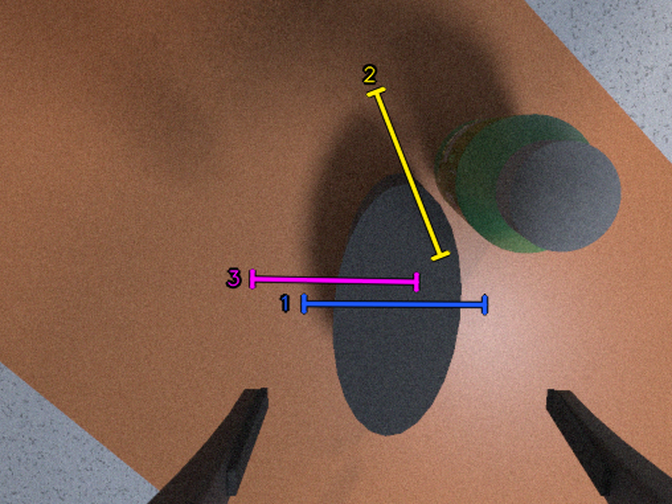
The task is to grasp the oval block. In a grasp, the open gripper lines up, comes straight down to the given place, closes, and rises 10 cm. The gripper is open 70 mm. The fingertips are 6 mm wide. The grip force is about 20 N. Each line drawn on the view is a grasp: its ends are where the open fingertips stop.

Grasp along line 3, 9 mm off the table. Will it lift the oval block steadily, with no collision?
No.
